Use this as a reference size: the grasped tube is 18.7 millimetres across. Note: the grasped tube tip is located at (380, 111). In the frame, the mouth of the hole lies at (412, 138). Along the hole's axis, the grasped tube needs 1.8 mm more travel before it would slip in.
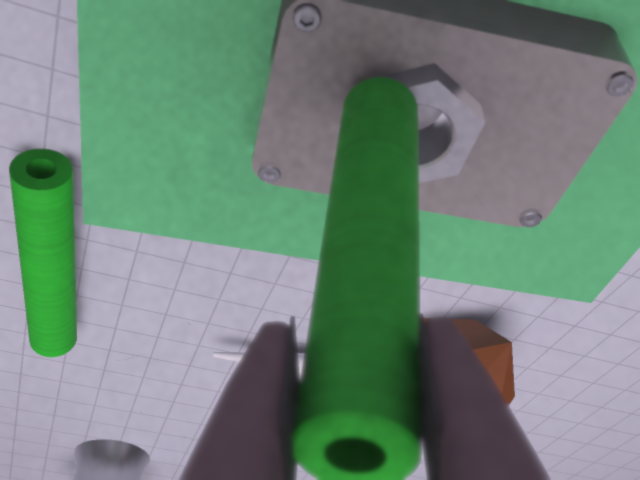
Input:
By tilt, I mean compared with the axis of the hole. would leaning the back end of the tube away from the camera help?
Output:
yes
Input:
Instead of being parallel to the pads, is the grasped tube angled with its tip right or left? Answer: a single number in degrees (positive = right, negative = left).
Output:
+4.8
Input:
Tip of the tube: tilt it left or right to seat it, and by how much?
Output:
Left by 3.9°
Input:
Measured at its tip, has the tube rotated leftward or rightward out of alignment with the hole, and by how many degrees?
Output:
Rightward, 3.9°
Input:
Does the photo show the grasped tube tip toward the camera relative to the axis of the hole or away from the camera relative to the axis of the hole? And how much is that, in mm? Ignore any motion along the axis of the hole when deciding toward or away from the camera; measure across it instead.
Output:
11.5 mm toward
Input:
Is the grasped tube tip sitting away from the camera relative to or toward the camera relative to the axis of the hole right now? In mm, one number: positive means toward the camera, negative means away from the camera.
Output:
+11.5
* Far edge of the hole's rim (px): (415, 168)
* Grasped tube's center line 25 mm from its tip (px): (376, 167)
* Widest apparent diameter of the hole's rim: 81 px
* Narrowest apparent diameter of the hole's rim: 61 px
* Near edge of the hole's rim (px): (410, 106)
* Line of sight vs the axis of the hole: 40.6 degrees
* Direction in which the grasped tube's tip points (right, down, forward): [0.10, -0.64, 0.76]
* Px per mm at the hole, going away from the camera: 2.9
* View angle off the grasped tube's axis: 29.4 degrees
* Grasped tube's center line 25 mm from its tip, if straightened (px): (385, 181)
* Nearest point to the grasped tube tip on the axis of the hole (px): (413, 143)
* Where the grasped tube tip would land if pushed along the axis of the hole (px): (379, 107)
